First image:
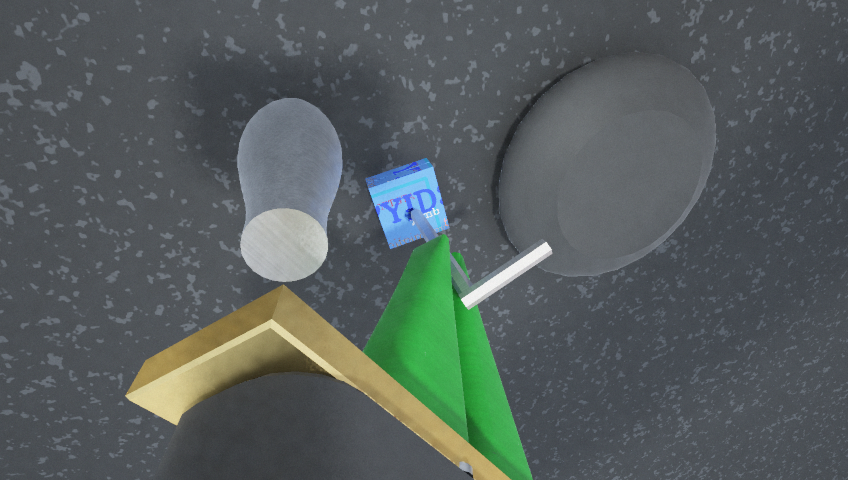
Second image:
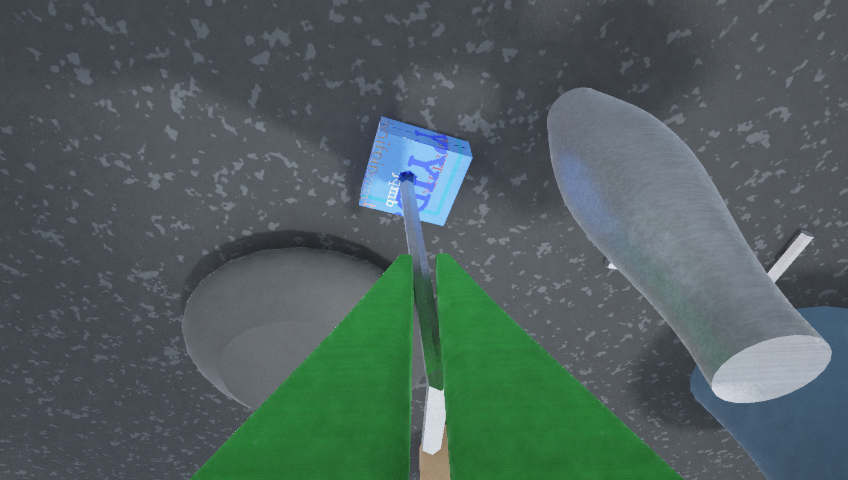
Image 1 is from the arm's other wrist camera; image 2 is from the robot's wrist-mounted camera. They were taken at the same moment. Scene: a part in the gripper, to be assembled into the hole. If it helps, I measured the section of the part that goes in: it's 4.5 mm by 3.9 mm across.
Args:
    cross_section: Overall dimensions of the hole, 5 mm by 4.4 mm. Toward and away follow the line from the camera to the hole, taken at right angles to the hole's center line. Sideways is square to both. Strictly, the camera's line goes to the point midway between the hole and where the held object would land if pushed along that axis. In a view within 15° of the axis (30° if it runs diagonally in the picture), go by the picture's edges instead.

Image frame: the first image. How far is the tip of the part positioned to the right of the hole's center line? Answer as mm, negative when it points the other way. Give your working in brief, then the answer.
Tip at (415, 213), hole at (411, 214)
Gap along the axis ≈ 1.2 mm
Pushed straight in, it lands at (415, 212)
Its miss has a component of 4.4 px to the right
Scale that way ≈ 2.62 px/mm
Offset = 4.4 / 2.62 = 1.7 mm
Answer: 1.7

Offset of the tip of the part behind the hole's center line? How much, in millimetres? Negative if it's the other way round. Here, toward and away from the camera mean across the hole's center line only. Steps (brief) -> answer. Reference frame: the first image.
The first image: tip at (415, 213), hole at (411, 214)
The second image: tip at (406, 186), hole at (407, 178)
Let g be the gap along the axis, d the offset away from the first image's camera, and s the offset to the right in the first image
s ≈ 1.7 mm
In the first image it looks 0.6 mm out along the axis: 0.47 g + 0.88 d - 0.01 s = 0.6
In the second image it looks 2.1 mm out along the axis: 0.5 g - 0.13 d + 0.86 s = 2.1
Solving: g = 1.3 mm, d = 0.0 mm
Answer: 0.0

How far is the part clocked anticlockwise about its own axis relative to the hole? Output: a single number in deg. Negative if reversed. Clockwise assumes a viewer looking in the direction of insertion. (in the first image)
15

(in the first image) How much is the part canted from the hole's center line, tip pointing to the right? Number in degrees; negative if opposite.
-2

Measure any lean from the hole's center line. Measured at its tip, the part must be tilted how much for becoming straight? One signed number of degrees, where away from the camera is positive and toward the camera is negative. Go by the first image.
-6°

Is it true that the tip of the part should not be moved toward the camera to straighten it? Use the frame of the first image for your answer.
No
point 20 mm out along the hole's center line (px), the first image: (422, 238)
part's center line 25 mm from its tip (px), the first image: (431, 238)
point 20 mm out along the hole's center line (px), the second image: (407, 218)
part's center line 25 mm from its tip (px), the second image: (415, 242)
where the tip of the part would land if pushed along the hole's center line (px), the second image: (406, 183)
